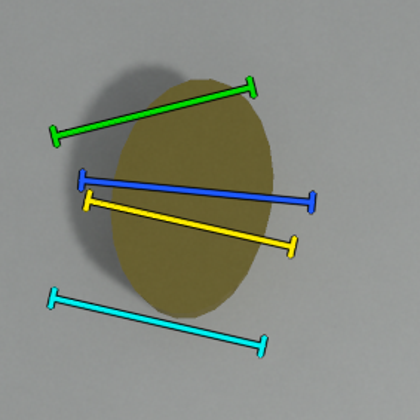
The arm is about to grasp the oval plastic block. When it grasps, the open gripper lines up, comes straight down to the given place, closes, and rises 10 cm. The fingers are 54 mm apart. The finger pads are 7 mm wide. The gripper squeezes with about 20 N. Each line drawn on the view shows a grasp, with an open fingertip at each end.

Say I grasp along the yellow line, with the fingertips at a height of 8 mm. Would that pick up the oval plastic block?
Yes.
